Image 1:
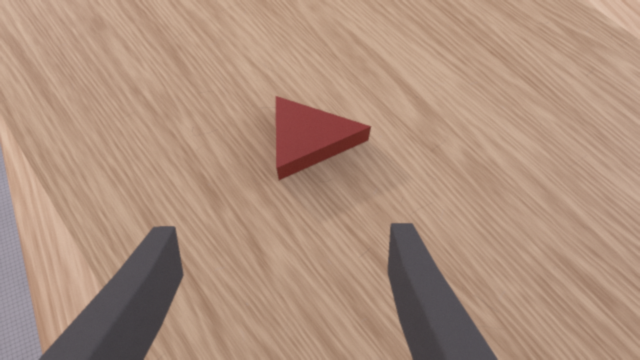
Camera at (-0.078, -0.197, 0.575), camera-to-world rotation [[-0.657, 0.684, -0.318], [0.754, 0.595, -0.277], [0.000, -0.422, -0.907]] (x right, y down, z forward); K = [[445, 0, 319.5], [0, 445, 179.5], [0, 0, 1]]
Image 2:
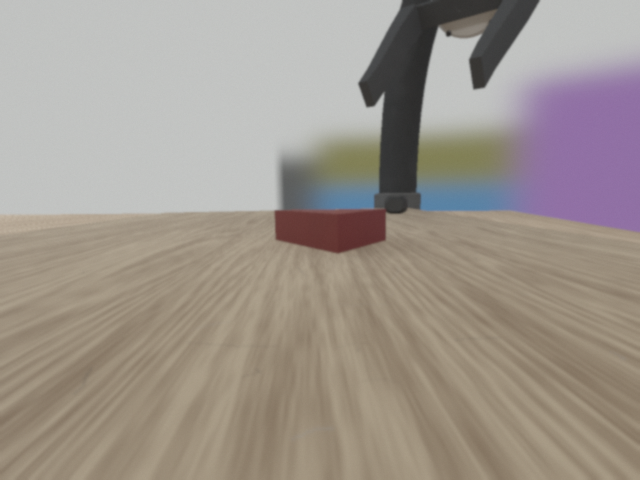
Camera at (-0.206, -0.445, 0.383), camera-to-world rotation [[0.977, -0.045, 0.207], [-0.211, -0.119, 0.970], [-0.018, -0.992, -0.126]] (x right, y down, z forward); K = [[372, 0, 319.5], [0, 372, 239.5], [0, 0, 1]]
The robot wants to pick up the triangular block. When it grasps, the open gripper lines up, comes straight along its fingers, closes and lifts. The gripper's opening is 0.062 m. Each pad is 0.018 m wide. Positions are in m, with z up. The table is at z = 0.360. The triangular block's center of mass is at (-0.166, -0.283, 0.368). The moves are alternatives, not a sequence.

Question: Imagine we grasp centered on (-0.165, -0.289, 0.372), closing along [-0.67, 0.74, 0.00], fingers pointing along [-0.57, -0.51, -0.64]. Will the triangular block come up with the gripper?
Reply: No.

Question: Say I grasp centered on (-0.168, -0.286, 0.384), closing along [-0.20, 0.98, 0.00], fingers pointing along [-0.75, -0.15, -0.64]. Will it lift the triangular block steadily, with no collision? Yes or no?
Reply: No
